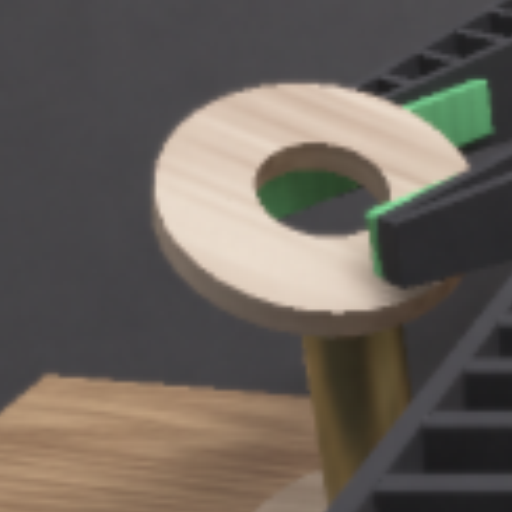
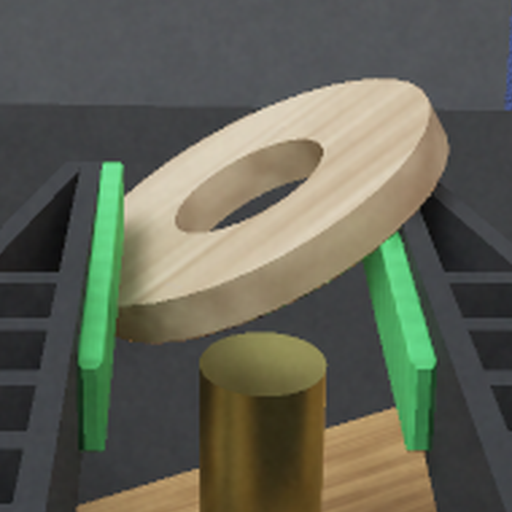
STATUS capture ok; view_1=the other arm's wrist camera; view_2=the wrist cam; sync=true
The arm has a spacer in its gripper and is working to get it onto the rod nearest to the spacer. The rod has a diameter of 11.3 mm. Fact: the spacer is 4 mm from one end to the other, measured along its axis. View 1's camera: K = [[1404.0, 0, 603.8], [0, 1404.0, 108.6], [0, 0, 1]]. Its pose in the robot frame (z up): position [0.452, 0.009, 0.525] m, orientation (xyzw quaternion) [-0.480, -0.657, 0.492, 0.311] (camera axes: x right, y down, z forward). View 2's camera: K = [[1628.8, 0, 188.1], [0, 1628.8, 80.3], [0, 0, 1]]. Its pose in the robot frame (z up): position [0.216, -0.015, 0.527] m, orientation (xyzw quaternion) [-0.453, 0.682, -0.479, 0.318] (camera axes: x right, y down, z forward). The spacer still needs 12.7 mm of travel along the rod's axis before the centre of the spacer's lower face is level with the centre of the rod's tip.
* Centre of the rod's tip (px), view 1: (350, 314)
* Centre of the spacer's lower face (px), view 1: (318, 215)
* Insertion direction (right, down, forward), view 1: [0.06, 0.94, 0.32]
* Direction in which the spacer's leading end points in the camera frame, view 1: [-0.26, 0.75, 0.61]
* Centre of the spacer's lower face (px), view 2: (269, 223)
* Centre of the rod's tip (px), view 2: (262, 363)
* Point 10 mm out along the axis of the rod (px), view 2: (264, 261)
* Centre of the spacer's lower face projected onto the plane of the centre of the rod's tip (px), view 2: (266, 351)
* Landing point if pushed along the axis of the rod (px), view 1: (333, 320)
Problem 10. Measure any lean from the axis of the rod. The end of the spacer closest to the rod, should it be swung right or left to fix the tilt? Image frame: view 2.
It should be swung left.
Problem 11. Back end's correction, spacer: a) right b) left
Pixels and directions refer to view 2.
a
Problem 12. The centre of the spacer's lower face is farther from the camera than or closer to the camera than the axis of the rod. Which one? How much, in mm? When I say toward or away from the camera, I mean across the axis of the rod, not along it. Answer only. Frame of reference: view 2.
2 mm farther
